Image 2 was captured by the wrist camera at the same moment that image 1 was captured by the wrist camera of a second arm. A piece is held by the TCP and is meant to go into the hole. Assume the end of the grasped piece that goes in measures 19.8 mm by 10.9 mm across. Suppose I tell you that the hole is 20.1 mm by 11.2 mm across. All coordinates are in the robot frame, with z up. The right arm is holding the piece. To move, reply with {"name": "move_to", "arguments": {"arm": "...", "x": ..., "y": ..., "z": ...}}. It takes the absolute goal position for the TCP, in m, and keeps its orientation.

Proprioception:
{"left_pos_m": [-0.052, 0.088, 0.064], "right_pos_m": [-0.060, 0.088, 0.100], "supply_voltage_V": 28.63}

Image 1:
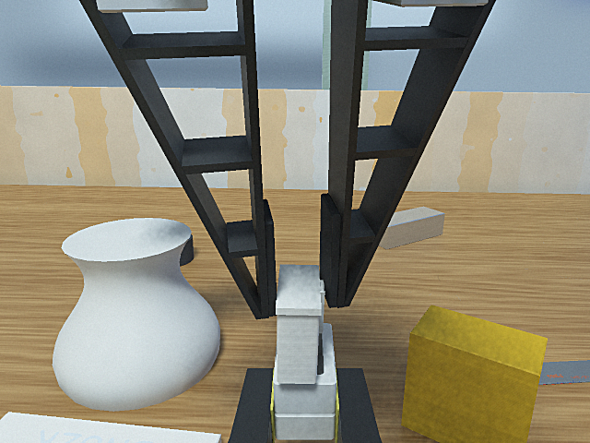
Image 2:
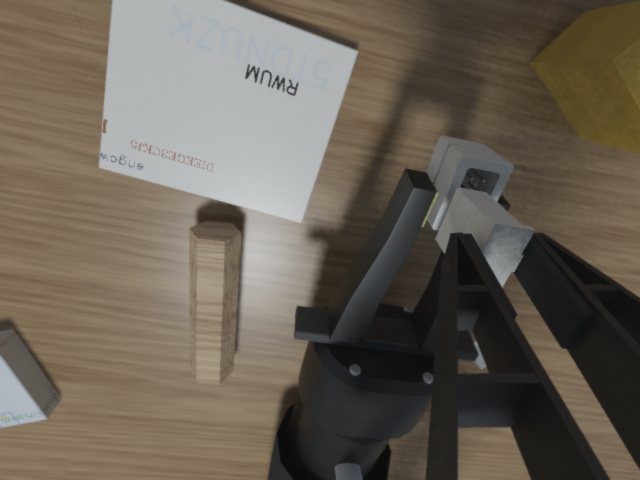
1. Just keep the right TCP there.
{"name": "move_to", "arguments": {"arm": "right", "x": -0.060, "y": 0.088, "z": 0.100}}
